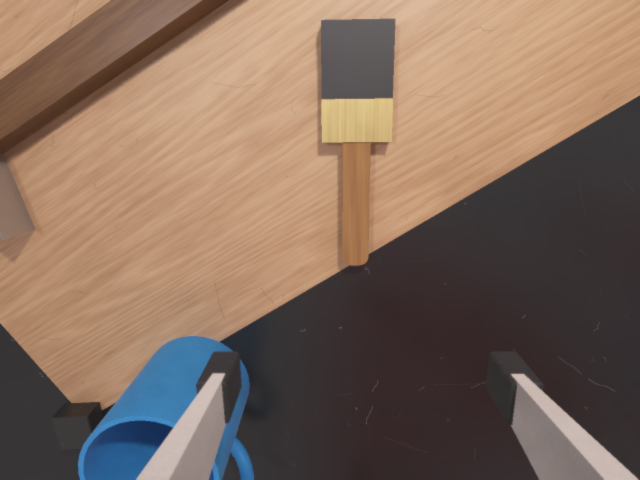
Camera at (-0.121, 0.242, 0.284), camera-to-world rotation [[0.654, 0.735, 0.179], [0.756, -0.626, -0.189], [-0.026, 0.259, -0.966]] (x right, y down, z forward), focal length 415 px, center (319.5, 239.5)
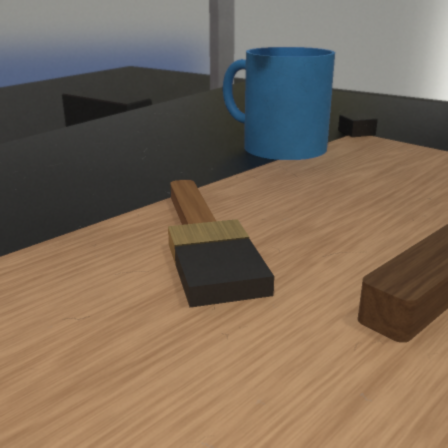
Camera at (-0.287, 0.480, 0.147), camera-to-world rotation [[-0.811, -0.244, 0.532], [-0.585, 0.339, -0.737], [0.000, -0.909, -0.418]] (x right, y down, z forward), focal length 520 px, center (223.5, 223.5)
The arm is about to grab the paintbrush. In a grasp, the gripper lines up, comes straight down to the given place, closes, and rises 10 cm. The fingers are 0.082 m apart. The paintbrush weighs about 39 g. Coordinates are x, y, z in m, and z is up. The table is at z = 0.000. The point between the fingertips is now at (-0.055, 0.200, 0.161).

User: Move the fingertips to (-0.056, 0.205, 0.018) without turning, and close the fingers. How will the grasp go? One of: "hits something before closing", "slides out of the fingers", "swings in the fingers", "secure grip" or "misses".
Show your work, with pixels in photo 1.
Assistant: Open fingertips: (291, 243) and (415, 242)
Their height above the table: 0.018 m
Way in: clear.
Between the pads: nothing. They close 0.006 m short of it.
Answer: misses
